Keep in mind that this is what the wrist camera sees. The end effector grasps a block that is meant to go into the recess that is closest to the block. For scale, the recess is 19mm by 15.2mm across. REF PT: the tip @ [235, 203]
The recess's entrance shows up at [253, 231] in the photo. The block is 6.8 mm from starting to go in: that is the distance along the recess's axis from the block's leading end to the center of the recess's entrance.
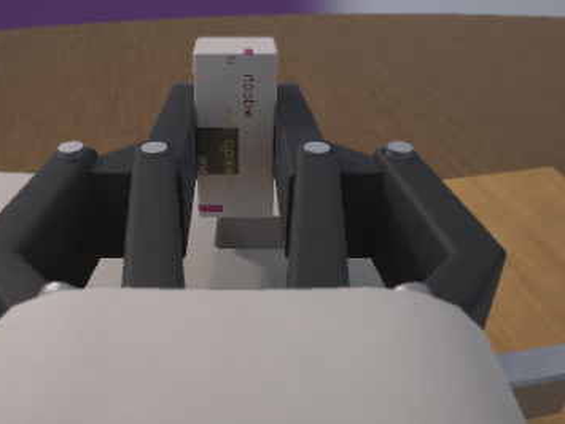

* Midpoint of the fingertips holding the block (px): [235, 119]
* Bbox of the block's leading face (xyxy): [197, 189, 273, 218]
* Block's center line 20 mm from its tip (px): [235, 130]
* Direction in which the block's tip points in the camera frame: [0.00, 0.92, 0.39]
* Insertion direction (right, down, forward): [0.00, 0.92, 0.39]
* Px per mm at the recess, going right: 4.0
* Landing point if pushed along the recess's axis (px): [235, 225]
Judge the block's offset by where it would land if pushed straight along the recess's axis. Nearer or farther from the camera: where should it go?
nearer
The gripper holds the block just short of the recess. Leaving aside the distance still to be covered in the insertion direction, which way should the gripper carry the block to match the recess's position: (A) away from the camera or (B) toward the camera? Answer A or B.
B
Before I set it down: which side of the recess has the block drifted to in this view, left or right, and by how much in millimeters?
Left, 4.6 millimeters
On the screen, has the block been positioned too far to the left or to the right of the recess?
It has been positioned too far to the left.
